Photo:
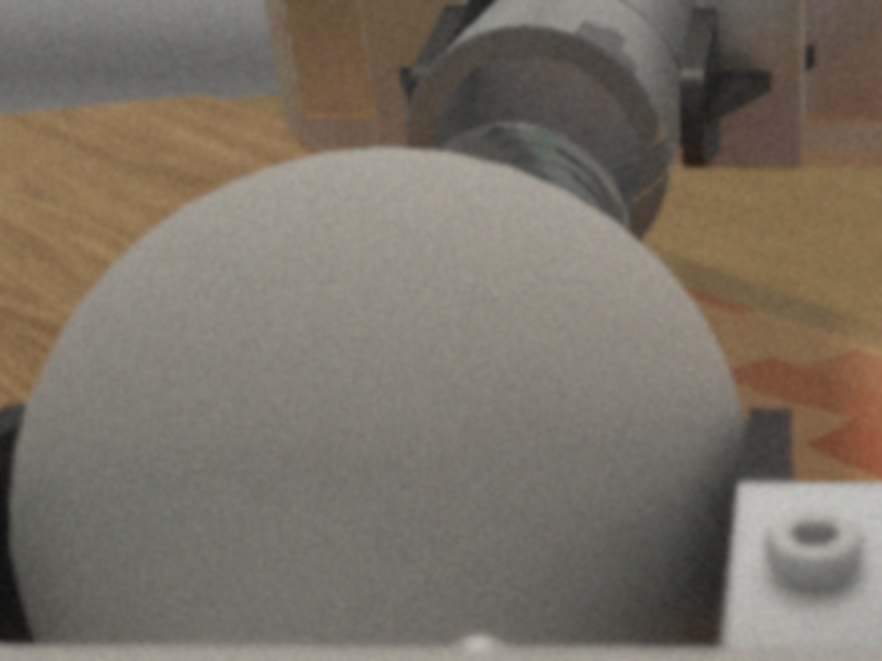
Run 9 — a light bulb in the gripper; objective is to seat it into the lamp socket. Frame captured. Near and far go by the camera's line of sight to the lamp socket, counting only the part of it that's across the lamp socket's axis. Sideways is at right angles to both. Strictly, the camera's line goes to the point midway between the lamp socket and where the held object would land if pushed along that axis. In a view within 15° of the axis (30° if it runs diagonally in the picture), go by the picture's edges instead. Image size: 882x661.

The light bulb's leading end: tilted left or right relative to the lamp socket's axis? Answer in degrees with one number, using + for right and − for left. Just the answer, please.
-2
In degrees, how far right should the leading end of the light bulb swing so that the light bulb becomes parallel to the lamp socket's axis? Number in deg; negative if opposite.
2
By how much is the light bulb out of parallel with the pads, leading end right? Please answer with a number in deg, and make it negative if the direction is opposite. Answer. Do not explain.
-2
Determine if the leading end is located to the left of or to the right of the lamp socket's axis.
right
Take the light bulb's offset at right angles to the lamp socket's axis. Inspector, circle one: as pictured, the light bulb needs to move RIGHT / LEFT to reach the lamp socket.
Left
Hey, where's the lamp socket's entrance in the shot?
(536, 159)
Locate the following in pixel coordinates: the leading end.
(521, 225)
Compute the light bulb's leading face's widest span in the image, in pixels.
207
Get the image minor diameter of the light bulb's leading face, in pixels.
183
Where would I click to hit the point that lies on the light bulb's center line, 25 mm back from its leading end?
(483, 317)
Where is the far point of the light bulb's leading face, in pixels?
(476, 302)
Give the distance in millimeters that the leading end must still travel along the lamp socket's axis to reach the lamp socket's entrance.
23.4 mm
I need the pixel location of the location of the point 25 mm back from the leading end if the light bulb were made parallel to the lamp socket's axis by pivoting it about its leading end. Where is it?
(474, 310)
